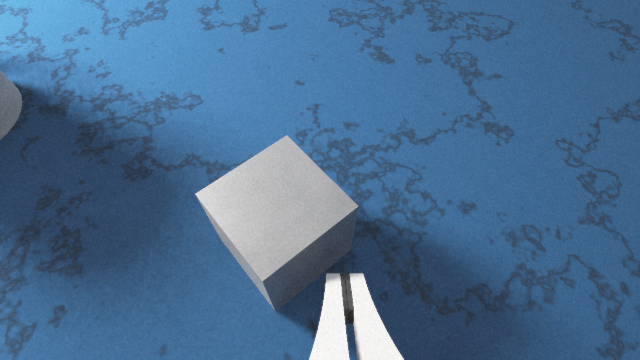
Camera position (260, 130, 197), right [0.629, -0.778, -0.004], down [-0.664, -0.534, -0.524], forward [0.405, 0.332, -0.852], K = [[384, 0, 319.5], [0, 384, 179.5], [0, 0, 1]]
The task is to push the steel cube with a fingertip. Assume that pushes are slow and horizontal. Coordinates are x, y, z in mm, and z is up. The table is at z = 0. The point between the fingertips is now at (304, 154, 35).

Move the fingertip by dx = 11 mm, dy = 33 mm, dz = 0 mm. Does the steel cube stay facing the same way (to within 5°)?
No

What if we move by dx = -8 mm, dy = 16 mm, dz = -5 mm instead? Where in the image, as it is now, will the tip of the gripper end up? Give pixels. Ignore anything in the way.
(304, 273)

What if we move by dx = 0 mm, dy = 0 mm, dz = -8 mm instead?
(343, 285)
